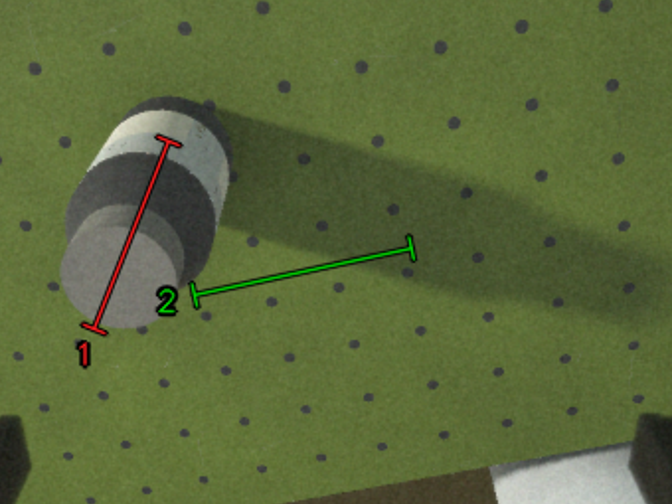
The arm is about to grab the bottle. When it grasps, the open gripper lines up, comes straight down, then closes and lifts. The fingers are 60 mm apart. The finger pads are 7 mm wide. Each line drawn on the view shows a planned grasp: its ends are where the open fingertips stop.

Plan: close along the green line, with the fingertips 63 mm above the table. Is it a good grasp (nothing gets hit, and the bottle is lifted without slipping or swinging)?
No.
